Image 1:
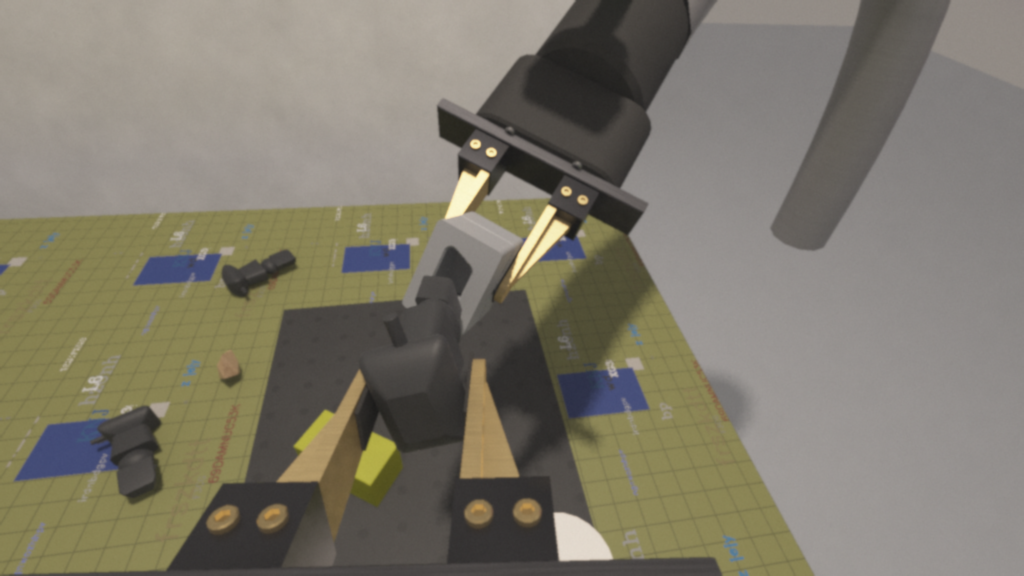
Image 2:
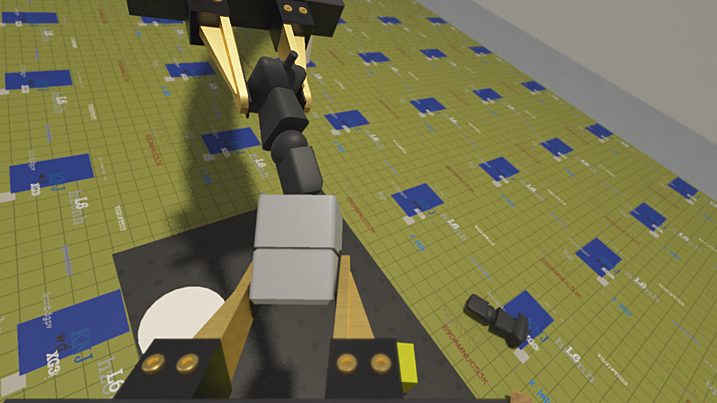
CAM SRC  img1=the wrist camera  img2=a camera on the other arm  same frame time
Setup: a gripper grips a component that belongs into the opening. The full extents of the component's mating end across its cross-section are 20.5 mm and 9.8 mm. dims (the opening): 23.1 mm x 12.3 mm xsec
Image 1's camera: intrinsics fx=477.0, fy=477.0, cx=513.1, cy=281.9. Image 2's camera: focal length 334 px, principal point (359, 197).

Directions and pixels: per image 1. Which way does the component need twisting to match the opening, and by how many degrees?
Clockwise, 39°

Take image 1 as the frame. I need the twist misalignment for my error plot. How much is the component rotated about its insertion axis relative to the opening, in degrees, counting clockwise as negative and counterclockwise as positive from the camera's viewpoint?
39°

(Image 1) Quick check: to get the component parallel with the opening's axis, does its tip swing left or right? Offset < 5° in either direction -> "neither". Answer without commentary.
Right

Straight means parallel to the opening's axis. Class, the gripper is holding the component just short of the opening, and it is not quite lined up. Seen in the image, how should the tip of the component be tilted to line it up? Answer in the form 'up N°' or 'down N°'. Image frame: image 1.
down 12°

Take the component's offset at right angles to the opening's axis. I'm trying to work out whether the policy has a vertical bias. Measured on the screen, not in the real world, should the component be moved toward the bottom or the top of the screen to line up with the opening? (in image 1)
Top

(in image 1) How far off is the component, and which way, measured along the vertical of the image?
4.2 mm toward the bottom

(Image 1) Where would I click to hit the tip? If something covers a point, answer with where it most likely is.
(445, 294)

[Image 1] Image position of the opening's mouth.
(449, 280)

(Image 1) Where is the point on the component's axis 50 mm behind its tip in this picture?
(425, 378)

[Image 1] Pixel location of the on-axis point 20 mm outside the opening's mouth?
(427, 293)

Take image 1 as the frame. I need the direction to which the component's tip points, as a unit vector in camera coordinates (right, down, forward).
[-0.02, -0.43, 0.90]

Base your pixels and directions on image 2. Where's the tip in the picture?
(303, 199)

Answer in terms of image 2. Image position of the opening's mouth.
(305, 207)

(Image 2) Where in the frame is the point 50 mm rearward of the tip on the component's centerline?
(275, 101)

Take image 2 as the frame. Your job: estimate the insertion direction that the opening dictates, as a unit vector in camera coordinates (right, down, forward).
[-0.01, 0.96, -0.26]

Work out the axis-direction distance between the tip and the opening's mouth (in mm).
4.5 mm

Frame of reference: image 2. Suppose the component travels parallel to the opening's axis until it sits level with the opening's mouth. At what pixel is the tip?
(303, 210)

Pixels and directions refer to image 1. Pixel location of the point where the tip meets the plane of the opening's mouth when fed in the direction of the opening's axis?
(449, 291)
